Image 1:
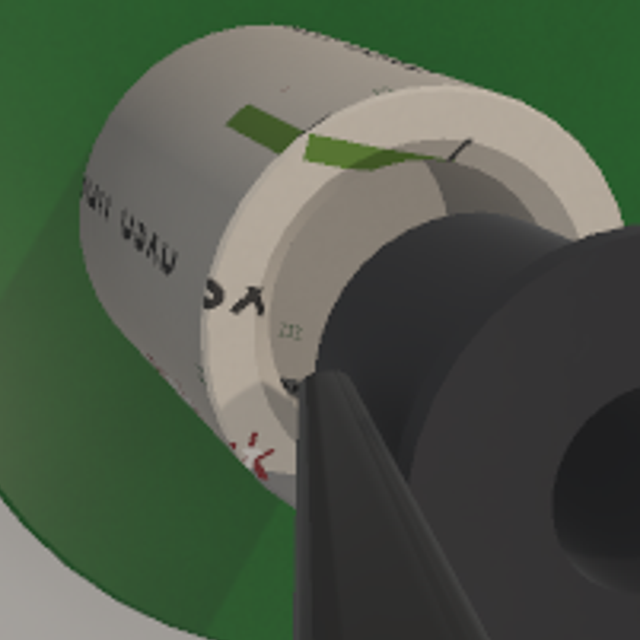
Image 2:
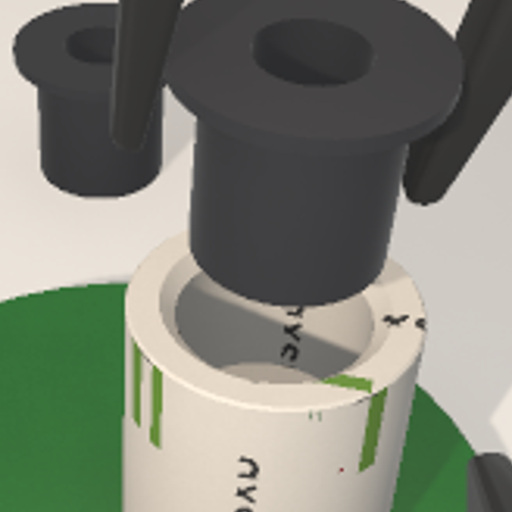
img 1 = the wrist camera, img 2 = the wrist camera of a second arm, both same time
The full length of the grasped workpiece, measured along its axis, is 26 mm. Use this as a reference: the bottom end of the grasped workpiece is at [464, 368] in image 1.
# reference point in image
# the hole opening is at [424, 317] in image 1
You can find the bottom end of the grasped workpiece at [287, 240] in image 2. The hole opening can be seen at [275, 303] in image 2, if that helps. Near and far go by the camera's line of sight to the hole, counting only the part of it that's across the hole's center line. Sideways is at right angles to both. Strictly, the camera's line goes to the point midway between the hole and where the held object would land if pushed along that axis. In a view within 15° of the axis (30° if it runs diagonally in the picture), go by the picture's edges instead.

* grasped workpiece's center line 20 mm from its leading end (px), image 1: [601, 455]
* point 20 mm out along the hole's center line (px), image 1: [549, 398]
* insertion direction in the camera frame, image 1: [-0.24, -0.23, 0.94]
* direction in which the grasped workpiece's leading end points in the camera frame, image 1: [-0.23, -0.20, 0.95]
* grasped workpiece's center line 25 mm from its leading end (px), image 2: [311, 61]
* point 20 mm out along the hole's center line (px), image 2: [289, 169]
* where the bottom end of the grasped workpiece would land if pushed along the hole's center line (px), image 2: [281, 296]
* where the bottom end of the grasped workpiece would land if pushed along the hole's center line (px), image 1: [414, 334]
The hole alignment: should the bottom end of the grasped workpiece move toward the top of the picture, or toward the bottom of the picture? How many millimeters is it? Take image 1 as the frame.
up, 1.6 mm
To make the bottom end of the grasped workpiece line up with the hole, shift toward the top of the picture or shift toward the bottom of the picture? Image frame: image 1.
up
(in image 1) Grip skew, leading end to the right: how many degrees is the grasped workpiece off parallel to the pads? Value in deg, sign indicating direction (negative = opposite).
-11.6
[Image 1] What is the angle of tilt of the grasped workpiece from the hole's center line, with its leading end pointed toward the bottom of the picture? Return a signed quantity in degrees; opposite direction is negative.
0.8
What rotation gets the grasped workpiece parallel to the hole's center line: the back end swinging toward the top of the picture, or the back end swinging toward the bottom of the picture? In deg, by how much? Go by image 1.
down, 0.8 degrees
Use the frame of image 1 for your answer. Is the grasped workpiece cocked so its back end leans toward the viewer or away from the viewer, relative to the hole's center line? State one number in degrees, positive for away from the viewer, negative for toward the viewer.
-1.8
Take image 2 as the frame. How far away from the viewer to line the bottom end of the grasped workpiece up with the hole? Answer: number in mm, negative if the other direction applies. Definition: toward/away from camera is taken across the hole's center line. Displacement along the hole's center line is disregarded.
-1.5
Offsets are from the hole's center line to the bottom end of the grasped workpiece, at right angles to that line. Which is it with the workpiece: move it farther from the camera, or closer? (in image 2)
Move it closer to the camera, 1.5 mm.
